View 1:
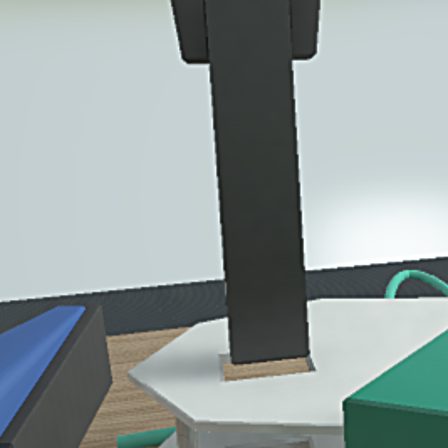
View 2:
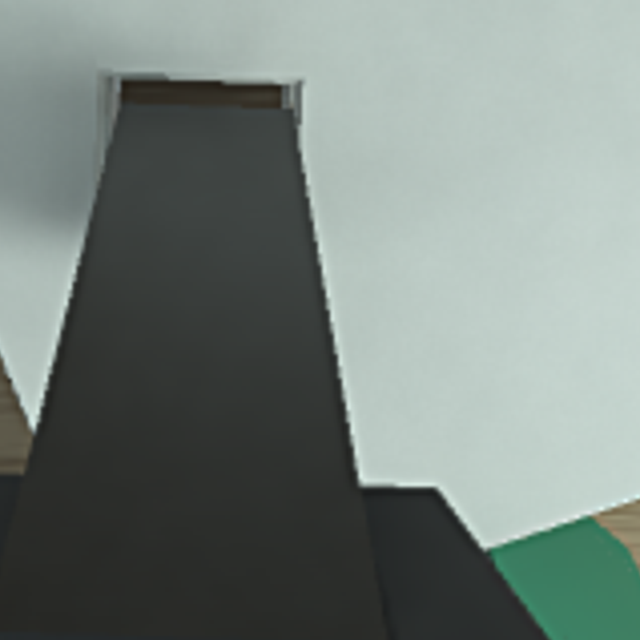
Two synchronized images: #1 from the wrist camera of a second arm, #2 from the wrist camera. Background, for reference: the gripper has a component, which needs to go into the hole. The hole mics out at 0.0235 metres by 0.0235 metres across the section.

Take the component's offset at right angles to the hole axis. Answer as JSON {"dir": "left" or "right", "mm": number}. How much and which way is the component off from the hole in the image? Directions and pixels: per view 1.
{"dir": "right", "mm": 1.0}

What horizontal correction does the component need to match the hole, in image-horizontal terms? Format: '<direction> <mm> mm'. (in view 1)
left 1.0 mm

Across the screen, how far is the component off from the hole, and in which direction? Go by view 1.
1.0 mm to the right
